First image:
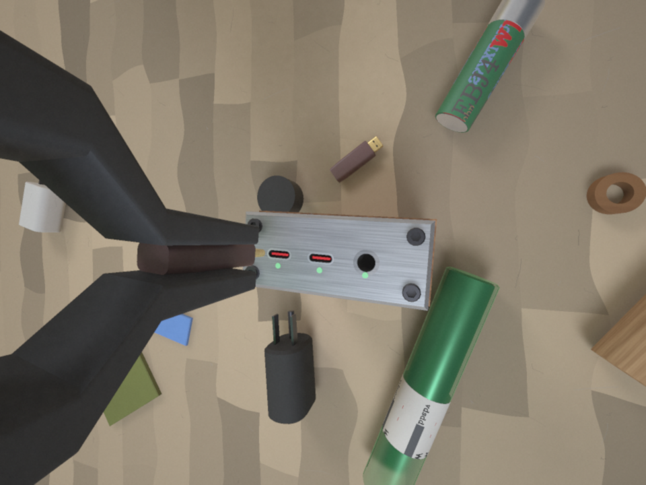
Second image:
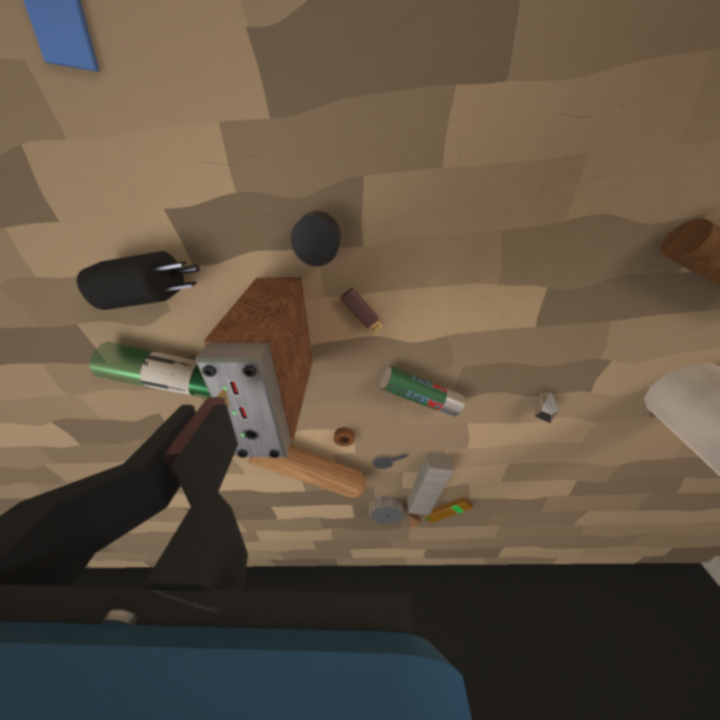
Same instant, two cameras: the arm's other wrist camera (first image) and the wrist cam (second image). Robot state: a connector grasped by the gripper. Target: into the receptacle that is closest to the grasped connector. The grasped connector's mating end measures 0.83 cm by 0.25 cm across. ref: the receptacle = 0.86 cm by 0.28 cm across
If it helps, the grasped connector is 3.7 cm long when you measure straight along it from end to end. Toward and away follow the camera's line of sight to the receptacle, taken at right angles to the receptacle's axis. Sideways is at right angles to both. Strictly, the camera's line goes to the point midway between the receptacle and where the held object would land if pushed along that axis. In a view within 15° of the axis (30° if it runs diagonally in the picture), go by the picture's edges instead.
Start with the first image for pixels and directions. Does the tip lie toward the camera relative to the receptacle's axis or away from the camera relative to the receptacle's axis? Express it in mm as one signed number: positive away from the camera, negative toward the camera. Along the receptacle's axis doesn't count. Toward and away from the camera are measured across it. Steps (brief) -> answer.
The first image: tip at (255, 252), receptacle at (279, 254)
The second image: tip at (225, 397), receptacle at (234, 388)
Let g be the gap along the axis, d the offset away from the first image's camera, and s the offset downward in the first image
s ≈ -1.7 mm
In the first image it looks 7.7 mm out along the axis: 0.44 g + 0.9 d + 0.02 s = 7.7
In the second image it looks 5.0 mm out along the axis: 0.73 g - 0.48 d + 0.49 s = 5.0
Solving: g = 10.3 mm, d = 3.5 mm
So: 3.5
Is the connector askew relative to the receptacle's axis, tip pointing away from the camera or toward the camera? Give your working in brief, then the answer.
If it were straight, the connector would be seen about 31° from end-on
It's seen about 38° from end-on
Its rear end leans 38 - 31 = 7° away from the camera, so its tip points toward the camera
So: Toward
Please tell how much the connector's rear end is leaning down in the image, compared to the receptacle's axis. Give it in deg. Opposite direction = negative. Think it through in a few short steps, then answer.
Tip at (255, 252)
30 mm back along its center line: (177, 256)
If it were straight, that would be at (189, 258)
The difference has a component of 3.6 px up in the image
At about 4.15 px/mm, that's 3.6 / 4.15 = 0.9 mm
Its rear end leans asin(0.9 / 30) = 2° that way, so its tip points down in the image
So: -2
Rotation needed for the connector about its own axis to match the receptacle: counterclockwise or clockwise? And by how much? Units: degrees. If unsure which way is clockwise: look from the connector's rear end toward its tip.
0 degrees
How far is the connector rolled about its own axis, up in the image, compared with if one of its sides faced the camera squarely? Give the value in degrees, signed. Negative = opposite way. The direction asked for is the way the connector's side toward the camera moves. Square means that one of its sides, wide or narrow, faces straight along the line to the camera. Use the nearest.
-8
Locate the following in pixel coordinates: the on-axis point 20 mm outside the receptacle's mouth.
(249, 258)
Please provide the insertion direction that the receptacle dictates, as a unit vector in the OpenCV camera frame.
[0.30, -0.02, 0.95]
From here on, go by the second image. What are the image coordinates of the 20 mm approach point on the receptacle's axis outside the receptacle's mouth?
(216, 420)
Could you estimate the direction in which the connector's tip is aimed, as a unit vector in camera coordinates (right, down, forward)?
[0.03, -0.49, 0.87]
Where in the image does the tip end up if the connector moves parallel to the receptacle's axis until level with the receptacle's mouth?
(234, 381)
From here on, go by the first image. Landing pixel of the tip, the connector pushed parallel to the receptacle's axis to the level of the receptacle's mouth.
(270, 250)
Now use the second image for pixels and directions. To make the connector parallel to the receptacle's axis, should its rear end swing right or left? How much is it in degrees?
Right, 4 degrees
